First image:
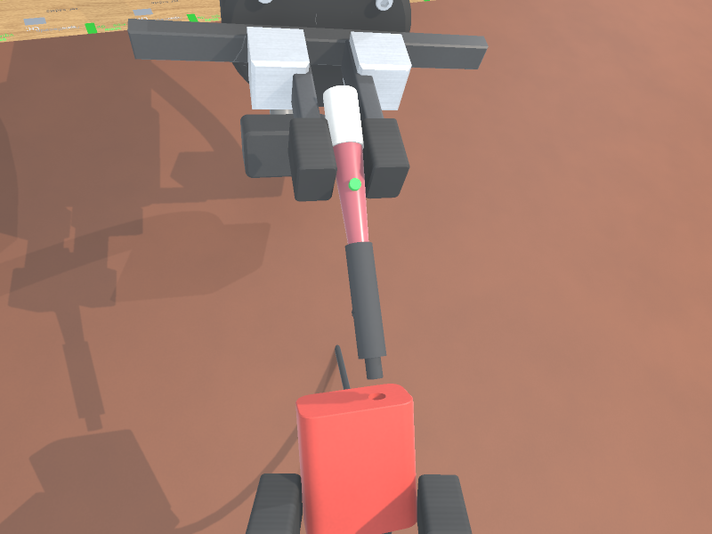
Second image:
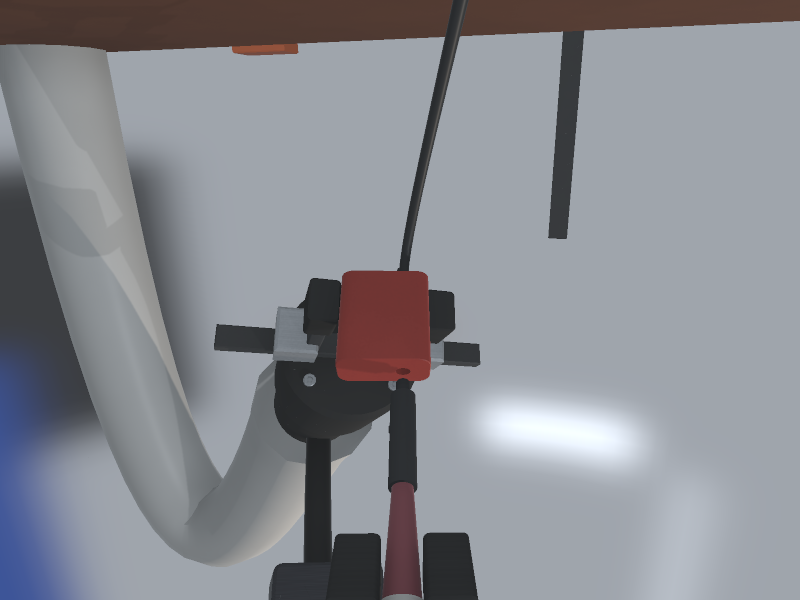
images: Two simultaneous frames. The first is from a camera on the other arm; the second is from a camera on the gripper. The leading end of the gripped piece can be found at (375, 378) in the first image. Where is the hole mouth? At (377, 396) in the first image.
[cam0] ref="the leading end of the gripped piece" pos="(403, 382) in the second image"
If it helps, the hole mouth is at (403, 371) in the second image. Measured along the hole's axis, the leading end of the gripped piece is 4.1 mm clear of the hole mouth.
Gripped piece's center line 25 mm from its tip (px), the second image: (402, 458)
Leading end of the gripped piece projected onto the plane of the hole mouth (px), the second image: (403, 369)
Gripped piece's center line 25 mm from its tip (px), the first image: (362, 277)
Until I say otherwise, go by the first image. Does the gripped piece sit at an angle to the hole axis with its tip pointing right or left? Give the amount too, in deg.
4 deg right
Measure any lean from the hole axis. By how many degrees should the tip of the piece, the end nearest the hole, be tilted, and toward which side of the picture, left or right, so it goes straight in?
4° to the left
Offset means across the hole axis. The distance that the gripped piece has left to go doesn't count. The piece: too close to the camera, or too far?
Too far
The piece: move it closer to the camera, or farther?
Closer
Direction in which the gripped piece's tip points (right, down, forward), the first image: [0.12, 0.98, -0.15]
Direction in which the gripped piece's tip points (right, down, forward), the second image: [-0.01, -0.64, 0.77]
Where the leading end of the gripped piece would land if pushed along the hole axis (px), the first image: (375, 394)
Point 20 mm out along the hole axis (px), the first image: (373, 315)
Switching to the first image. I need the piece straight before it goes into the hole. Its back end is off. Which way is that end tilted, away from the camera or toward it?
Away from the camera.
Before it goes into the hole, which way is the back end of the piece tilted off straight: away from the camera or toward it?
The back end is tilted 16° away from the camera.
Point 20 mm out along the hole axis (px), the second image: (403, 438)
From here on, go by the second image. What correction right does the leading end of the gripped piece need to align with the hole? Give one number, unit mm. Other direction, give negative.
0.0
